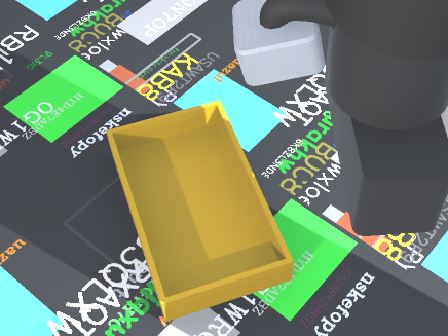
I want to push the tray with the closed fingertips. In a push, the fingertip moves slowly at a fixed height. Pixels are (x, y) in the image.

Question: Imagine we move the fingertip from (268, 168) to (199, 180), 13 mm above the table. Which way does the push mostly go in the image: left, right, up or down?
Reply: left

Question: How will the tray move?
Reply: It slides, and turns counterclockwise by about 10° (seen from above).
